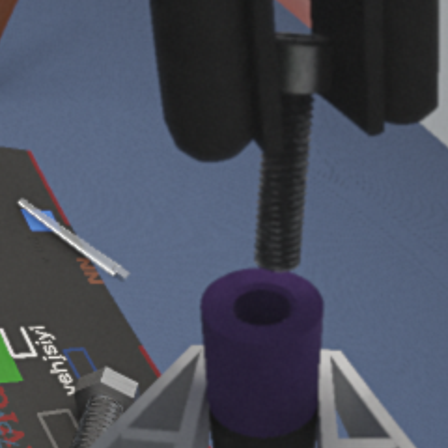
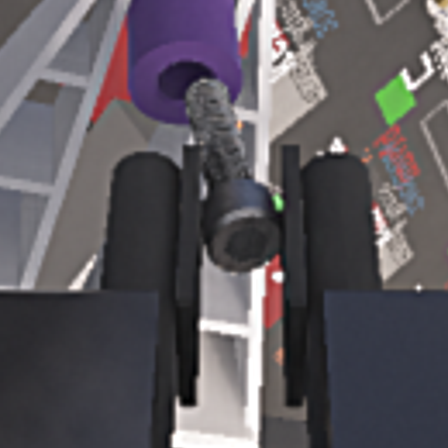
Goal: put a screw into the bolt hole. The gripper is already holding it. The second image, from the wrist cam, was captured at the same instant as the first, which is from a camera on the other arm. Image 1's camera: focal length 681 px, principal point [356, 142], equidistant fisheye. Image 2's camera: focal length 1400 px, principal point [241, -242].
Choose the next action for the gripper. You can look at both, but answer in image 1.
Tilt the screw's rear end 3 degrees left and 10 degrees to the near side, pivoting on its tip. Move the screw 2 mm left and 2 mm to the near side. Then push it straight in.
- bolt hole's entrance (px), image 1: [262, 303]
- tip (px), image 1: [277, 262]
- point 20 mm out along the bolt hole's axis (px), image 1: [263, 127]
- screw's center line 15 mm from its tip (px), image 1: [287, 121]
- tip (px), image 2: [206, 96]
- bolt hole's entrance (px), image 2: [185, 84]
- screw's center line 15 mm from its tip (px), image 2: [230, 186]
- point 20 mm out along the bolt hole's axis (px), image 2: [195, 228]
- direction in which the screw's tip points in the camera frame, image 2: [-0.18, -0.38, 0.91]
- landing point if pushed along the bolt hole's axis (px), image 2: [204, 72]
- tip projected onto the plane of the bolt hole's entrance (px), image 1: [276, 290]
